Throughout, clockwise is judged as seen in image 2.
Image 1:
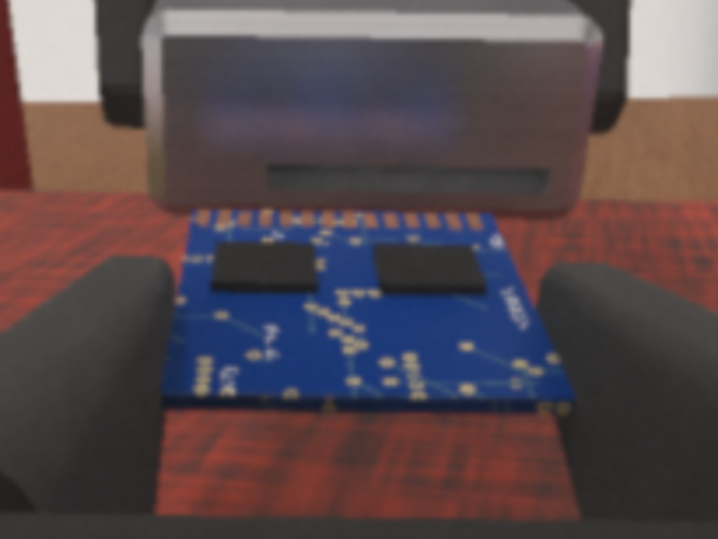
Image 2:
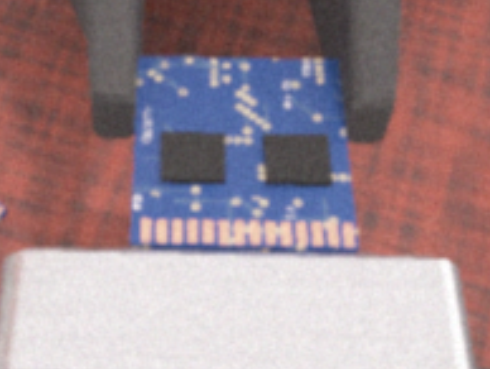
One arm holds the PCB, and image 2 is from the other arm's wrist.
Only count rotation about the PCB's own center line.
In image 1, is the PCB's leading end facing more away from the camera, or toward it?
away
